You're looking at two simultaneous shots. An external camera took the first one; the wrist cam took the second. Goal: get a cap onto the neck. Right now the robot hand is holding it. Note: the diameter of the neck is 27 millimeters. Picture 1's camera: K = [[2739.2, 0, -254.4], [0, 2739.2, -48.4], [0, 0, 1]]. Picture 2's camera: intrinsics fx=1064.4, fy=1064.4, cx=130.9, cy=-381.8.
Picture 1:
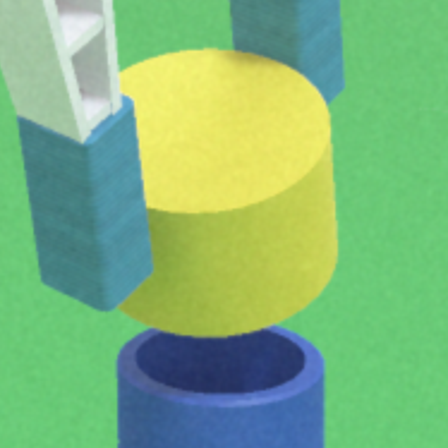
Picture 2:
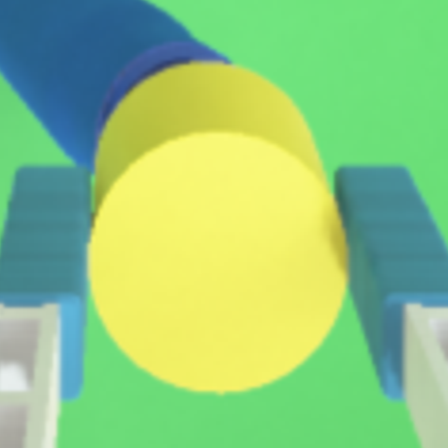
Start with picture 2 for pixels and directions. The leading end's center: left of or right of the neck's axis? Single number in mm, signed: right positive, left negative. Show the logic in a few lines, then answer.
Leading end at [206, 172], neck at [179, 133]
Gap along the axis ≈ 15.6 mm
Pushed straight on, it lands at [167, 138]
Its miss has a component of 11.3 px left
Scale that way ≈ 6.08 px/mm
Offset = 11.3 / 6.08 = 1.9 mm
So: -1.9
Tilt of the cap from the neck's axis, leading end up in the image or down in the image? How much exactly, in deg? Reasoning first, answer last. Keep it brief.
Leading end at [206, 172]
20 mm back along its center line: [217, 257]
If it were straight, that would be at [267, 226]
The difference has a component of 28.3 px down in the image
At about 8.81 px/mm, that's 28.3 / 8.81 = 3.2 mm
Its rear end leans asin(3.2 / 20) = 9° that way, so its leading end points up in the image
So: Up, 9°
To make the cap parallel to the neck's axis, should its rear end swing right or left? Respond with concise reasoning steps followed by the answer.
Leading end at [206, 172]
20 mm back along its center line: [217, 257]
If it were straight, that would be at [267, 226]
The difference has a component of 46.6 px left
At about 7.55 px/mm, that's 46.6 / 7.55 = 6.2 mm
Its rear end leans asin(6.2 / 20) = 18° that way, so its leading end points right
So: Right
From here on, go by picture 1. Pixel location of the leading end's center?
[213, 252]
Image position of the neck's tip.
[219, 357]
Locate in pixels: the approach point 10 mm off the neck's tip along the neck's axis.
[219, 287]
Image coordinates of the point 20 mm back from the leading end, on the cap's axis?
[202, 134]
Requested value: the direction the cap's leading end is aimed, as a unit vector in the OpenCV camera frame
[0.17, 0.80, 0.57]
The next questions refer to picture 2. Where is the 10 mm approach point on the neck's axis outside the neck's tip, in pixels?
[203, 154]
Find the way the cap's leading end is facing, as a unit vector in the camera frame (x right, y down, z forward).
[0.00, 0.00, 1.00]
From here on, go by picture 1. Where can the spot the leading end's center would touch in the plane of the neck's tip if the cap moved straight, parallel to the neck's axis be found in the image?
[214, 363]
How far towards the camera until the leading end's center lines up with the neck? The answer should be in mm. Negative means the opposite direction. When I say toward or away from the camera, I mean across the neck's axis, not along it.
-1.8
